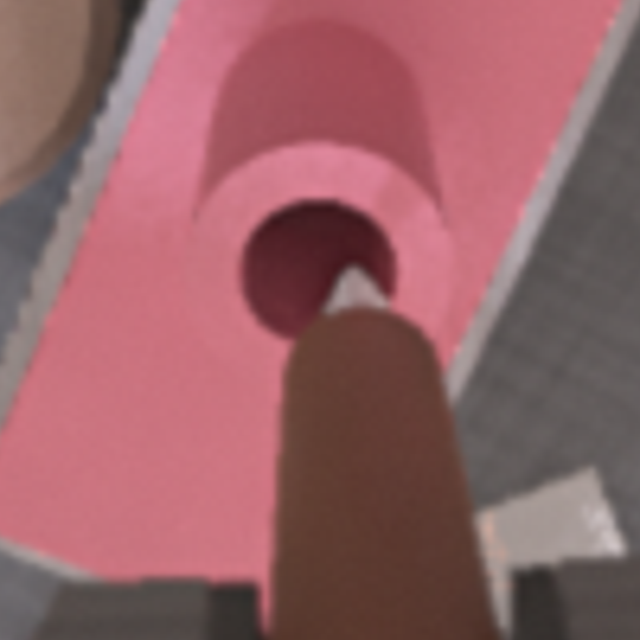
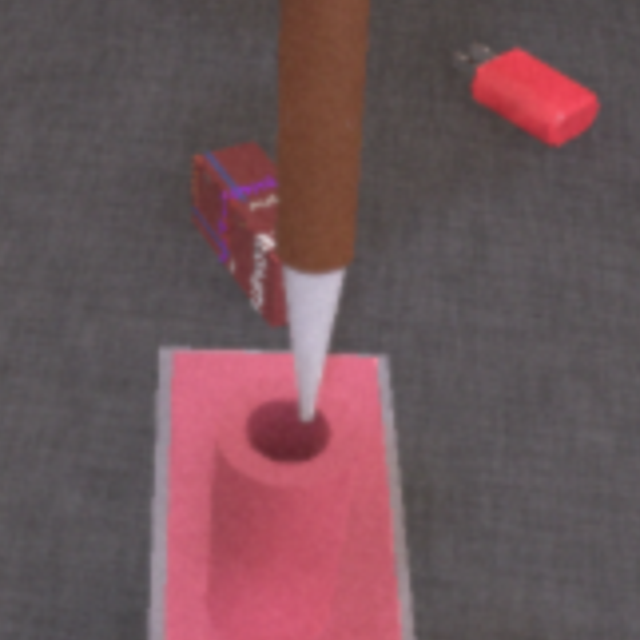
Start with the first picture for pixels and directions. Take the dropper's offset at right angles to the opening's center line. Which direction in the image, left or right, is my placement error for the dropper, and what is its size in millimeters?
Right, 3.3 mm
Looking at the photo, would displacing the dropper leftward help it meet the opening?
Yes
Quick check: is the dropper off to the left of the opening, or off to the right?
It's off to the right.
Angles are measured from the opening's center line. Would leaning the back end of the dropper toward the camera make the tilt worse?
Yes
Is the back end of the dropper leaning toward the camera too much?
Yes
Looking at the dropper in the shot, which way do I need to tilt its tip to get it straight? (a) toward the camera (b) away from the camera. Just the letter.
a
